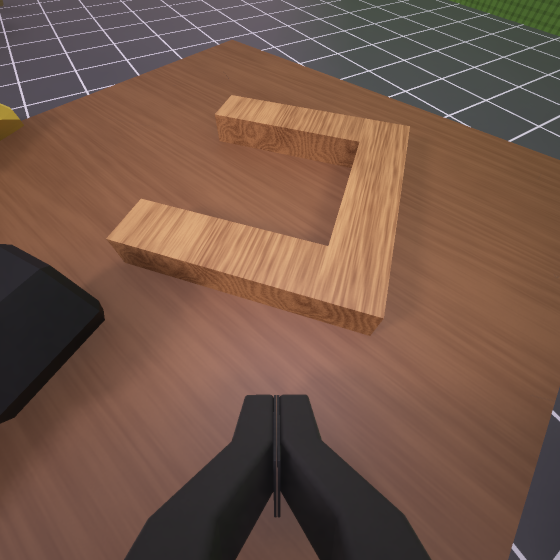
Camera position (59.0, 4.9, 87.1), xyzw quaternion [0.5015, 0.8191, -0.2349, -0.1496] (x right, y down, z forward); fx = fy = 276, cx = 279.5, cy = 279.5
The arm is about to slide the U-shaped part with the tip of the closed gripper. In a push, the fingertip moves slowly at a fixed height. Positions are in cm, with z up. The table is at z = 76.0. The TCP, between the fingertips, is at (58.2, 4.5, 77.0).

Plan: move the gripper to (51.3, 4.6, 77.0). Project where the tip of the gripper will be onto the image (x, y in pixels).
(350, 270)

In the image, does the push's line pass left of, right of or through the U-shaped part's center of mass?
Right of it

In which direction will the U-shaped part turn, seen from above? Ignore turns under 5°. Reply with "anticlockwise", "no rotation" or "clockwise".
anticlockwise

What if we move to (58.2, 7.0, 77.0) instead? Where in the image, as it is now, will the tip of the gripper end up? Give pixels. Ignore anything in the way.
(349, 462)

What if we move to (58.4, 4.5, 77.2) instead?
(273, 427)

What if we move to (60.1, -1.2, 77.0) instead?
(105, 394)

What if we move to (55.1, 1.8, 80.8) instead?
(243, 254)

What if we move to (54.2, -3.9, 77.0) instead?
(157, 246)

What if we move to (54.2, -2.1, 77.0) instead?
(187, 260)

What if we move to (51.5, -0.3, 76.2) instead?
(253, 244)
